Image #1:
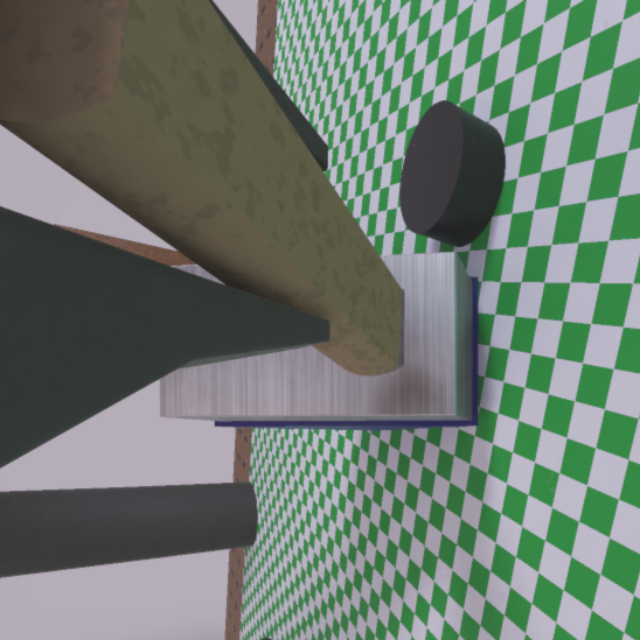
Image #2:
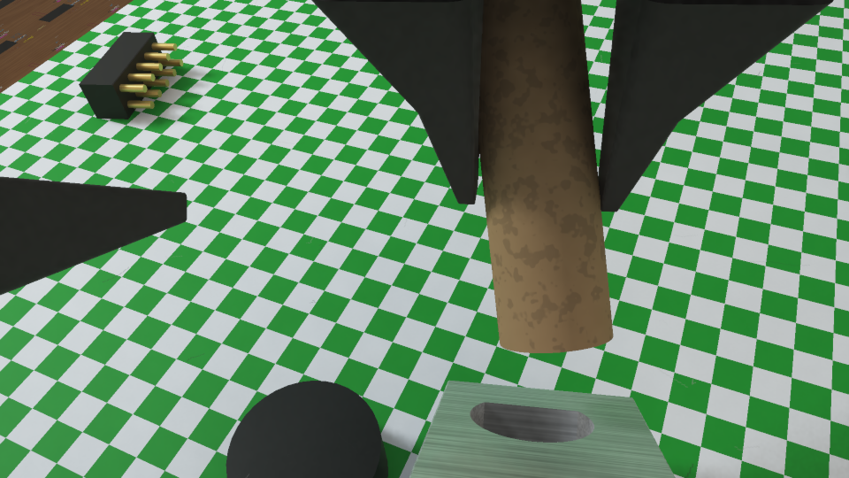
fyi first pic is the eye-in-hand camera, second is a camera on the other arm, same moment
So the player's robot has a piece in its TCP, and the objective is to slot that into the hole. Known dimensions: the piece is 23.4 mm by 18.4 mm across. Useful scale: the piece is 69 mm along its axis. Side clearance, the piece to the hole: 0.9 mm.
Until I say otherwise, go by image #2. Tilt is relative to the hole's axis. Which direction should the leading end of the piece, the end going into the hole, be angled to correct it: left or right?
left

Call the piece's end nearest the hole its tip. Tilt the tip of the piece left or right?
Left

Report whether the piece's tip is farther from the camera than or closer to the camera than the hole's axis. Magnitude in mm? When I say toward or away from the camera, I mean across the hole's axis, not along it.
Farther, 5 mm

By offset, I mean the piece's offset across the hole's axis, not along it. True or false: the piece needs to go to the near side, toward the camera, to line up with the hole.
True
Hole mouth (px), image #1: (377, 328)
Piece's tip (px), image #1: (372, 328)
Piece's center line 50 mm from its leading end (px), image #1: (220, 169)
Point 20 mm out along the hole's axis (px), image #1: (343, 306)
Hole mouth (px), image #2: (531, 418)
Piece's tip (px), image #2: (555, 339)
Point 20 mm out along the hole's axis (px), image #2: (537, 322)
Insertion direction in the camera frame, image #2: [-0.05, 1.00, 0.08]
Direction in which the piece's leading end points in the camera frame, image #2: [0.11, 0.99, 0.06]
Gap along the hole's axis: 16 mm
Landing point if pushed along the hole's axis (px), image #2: (550, 412)
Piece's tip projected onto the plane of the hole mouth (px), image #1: (395, 342)
